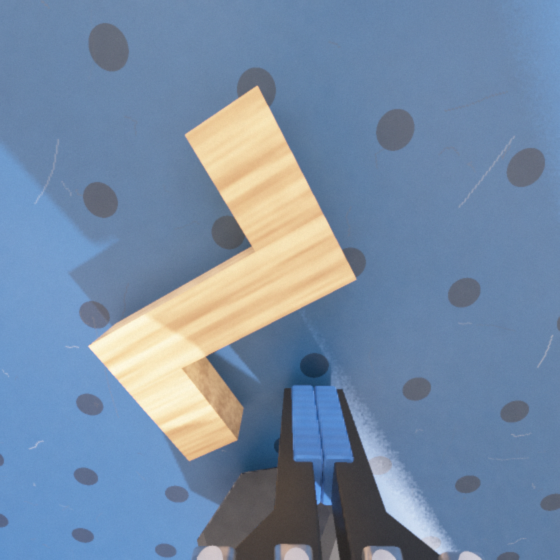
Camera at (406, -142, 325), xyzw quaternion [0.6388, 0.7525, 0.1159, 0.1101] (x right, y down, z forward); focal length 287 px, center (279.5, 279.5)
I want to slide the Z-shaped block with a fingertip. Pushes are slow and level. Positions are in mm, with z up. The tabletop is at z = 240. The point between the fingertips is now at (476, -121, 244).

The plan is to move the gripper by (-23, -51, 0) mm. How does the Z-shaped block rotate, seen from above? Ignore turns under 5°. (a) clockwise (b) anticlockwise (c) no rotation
a

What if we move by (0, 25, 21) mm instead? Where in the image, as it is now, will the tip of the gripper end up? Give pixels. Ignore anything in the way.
(406, 471)
